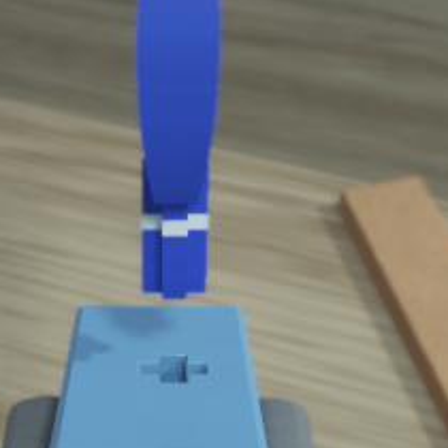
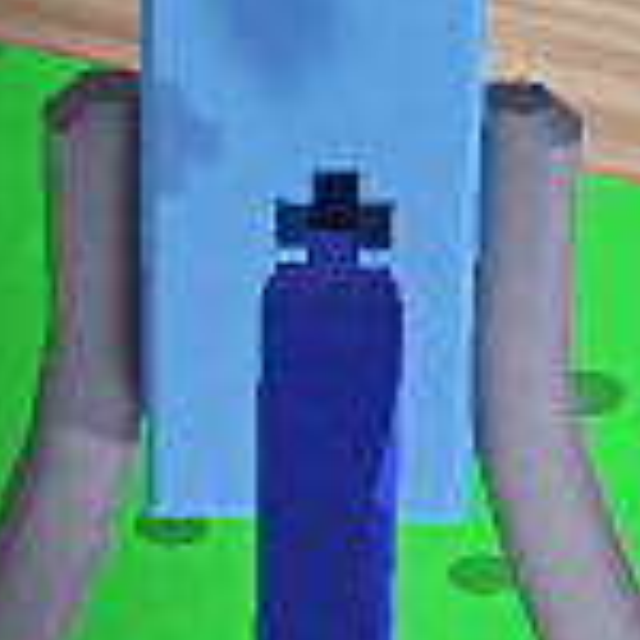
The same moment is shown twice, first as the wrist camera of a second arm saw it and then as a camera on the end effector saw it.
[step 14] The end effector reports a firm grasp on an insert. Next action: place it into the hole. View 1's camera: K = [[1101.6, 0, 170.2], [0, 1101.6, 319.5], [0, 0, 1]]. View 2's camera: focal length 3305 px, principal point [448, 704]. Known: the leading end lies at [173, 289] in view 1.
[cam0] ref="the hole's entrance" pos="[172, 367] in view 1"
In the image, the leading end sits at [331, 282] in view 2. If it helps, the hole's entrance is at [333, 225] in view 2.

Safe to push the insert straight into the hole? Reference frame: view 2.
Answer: Yes. It's lined up and straight, so slide it straight in.
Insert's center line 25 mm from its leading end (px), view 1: [176, 56]
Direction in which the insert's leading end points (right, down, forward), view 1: [-0.01, 0.93, 0.38]
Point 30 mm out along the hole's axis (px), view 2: [328, 425]
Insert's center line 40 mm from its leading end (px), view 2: [325, 587]
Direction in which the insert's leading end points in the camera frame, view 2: [-0.02, -0.50, 0.87]
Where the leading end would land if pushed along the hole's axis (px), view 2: [333, 225]
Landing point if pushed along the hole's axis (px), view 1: [172, 367]
